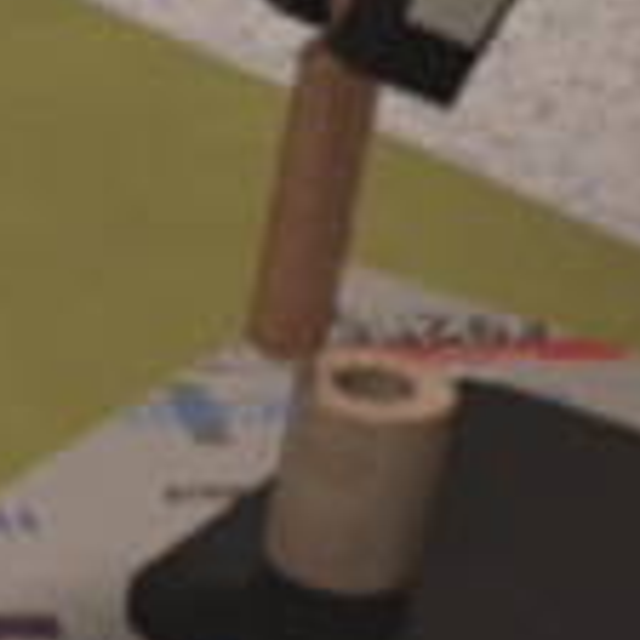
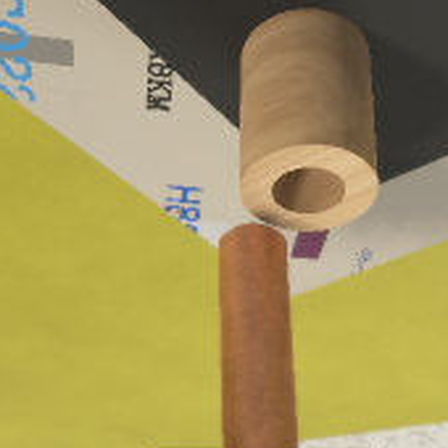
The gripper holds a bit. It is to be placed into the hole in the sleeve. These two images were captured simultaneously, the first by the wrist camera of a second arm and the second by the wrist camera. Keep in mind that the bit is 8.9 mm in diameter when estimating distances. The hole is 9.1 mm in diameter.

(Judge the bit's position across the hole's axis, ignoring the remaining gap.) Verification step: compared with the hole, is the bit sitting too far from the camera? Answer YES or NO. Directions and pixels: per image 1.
YES

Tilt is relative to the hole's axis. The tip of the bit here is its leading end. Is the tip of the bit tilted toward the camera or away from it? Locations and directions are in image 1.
away

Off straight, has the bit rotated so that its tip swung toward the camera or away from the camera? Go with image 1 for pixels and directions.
Away from the camera

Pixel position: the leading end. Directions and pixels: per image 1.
(284, 347)

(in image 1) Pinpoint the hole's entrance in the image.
(374, 383)

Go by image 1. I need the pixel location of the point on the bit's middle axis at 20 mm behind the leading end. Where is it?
(319, 175)

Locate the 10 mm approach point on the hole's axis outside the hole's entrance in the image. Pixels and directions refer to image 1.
(392, 298)

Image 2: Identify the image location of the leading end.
(252, 239)

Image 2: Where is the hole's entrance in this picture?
(308, 191)

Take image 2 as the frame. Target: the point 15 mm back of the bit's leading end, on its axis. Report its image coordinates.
(256, 342)

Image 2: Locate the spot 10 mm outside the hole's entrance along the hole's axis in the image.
(310, 260)

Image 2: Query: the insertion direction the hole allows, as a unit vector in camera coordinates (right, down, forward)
[0.00, -0.91, 0.41]

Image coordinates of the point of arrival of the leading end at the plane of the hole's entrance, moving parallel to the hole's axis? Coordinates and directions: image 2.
(252, 227)

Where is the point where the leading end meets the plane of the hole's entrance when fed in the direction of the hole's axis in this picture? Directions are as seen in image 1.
(281, 361)
